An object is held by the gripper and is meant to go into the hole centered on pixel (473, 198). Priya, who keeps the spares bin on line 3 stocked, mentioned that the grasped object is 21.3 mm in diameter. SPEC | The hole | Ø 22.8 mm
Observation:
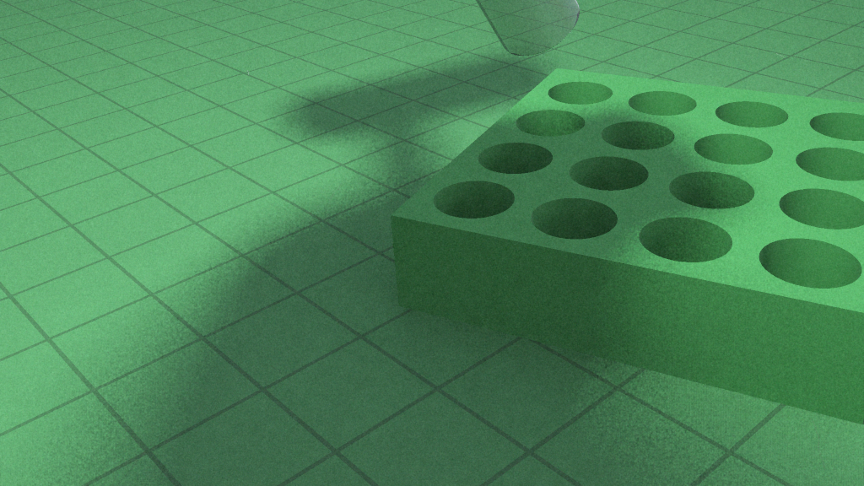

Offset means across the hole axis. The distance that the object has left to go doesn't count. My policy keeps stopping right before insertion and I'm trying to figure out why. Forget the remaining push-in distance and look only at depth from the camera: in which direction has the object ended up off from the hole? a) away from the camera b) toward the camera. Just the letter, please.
a
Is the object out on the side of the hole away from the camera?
Yes
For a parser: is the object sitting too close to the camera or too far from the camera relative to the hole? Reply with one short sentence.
It is too far from the camera.
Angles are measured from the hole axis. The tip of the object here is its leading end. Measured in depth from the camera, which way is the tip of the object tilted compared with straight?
Away from the camera
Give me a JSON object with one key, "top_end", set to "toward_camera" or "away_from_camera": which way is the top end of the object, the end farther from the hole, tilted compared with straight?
{"top_end": "toward_camera"}
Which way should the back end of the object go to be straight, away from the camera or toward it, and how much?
Away from the camera, 22 degrees.
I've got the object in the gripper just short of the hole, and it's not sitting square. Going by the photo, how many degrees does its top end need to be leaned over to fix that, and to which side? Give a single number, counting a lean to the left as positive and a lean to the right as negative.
-24°
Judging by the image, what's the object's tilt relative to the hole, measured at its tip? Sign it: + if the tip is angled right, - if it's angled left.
24°
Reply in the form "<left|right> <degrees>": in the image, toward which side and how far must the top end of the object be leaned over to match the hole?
right 24
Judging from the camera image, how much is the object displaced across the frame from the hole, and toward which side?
18.5 mm toward the right
